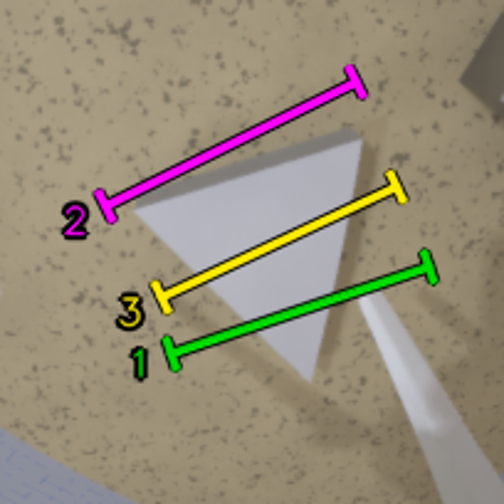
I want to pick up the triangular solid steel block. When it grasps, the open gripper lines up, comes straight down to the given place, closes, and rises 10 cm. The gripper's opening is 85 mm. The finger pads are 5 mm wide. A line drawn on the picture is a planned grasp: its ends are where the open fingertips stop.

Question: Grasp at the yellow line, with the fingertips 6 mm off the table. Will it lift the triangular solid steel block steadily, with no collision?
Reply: Yes
